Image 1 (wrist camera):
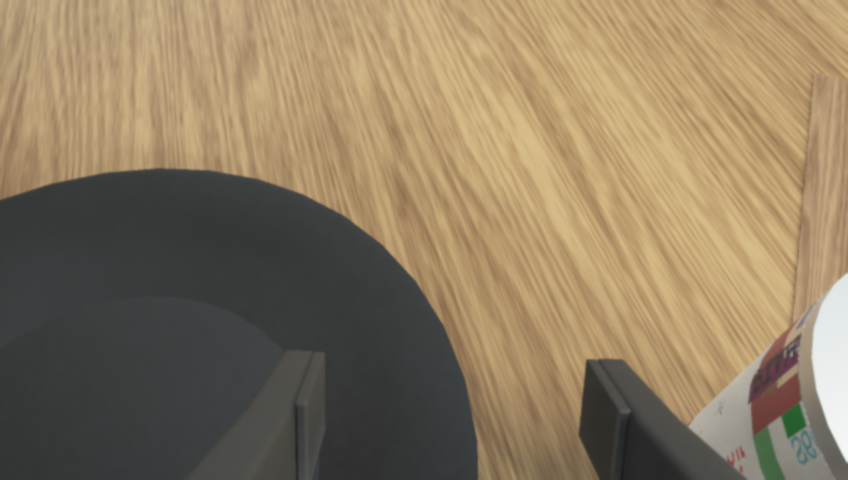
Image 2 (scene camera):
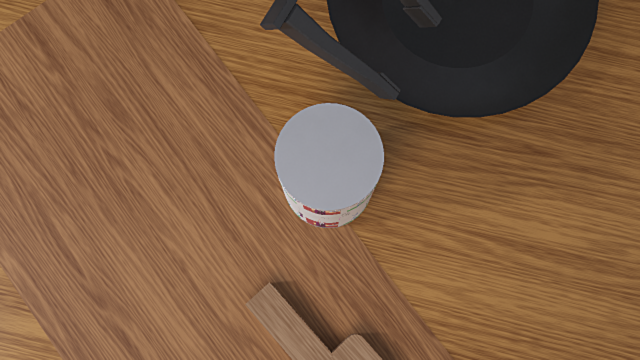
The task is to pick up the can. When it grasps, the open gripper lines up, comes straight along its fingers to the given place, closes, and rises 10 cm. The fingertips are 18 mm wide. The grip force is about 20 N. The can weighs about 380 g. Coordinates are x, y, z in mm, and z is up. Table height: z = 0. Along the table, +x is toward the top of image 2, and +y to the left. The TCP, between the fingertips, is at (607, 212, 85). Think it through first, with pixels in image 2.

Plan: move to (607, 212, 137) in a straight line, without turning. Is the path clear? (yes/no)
Path of the gripper's tip: (410, 58) to (421, 28)
Height above the table: 85 mm to 137 mm
Nothing is in the way.
Answer: yes
